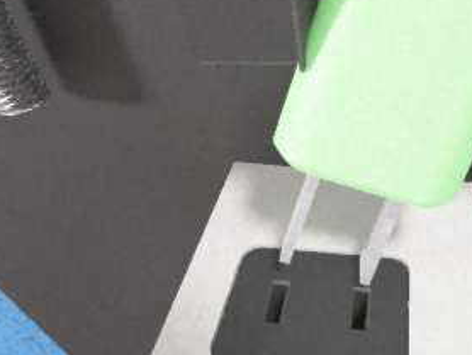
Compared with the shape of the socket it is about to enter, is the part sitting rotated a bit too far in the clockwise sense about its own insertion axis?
No
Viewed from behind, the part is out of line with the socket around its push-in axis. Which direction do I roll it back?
Clockwise
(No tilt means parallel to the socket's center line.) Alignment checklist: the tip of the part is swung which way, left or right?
left
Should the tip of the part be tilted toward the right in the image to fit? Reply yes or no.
yes
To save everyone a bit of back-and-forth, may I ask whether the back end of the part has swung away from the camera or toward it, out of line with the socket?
Away
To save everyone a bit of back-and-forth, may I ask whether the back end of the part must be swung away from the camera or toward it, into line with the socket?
Toward
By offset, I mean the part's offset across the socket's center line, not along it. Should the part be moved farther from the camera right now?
No
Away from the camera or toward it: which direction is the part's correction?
Toward the camera.
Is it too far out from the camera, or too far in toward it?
Too far out from the camera, 5.1 mm.
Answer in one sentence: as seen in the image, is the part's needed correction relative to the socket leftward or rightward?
Its needed correction is leftward.
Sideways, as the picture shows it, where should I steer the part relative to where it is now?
Further left
